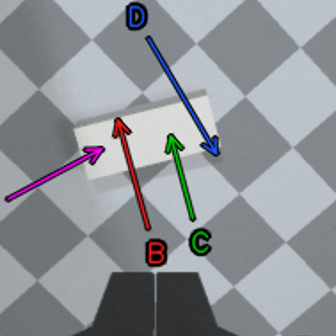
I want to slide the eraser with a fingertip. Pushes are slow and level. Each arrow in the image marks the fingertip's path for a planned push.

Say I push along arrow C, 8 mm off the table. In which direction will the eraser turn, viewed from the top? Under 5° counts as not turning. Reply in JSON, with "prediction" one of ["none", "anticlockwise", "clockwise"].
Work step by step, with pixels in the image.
The push goes from (192, 218) to (171, 136).
In the image, it goes mostly up.
The center of mass is at (147, 133).
The push's line passes right of the center of mass.
Pushing up, right of the center of mass, turns it counterclockwise.
Answer: {"prediction": "anticlockwise"}
